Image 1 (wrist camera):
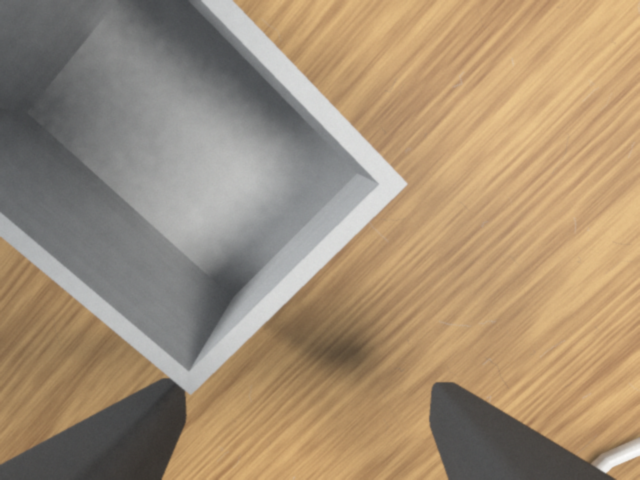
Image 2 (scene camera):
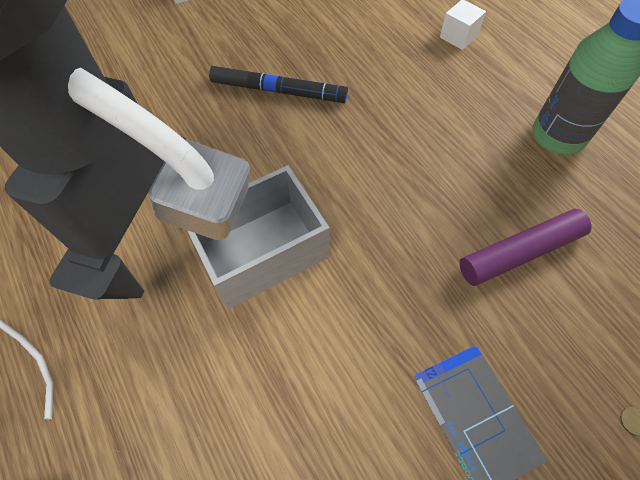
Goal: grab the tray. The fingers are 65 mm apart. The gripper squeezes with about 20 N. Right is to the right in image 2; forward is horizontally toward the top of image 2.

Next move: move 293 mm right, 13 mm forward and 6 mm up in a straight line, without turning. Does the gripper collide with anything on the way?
Yes.
